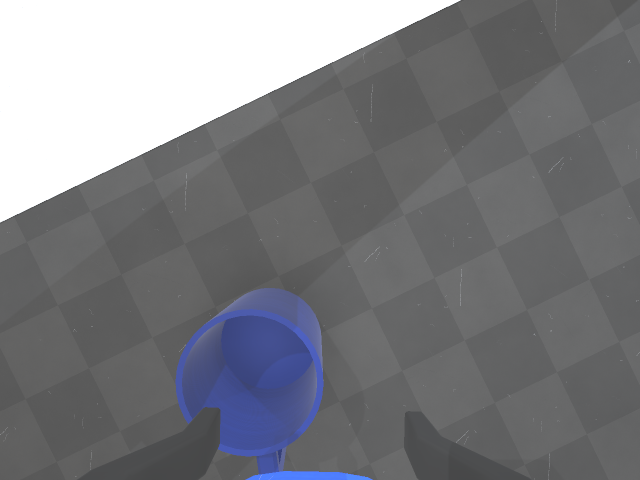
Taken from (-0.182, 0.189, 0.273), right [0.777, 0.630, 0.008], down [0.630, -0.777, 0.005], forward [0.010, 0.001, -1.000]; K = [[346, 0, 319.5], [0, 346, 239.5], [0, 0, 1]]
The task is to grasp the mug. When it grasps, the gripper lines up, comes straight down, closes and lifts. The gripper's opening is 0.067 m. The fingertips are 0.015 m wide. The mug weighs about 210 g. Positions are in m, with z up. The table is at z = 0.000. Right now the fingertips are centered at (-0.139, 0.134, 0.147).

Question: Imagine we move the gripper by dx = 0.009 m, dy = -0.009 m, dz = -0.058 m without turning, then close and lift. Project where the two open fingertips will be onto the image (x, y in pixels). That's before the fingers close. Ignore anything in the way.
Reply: (252, 391) and (378, 394)

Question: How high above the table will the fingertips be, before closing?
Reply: 0.090 m

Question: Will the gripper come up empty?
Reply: Yes
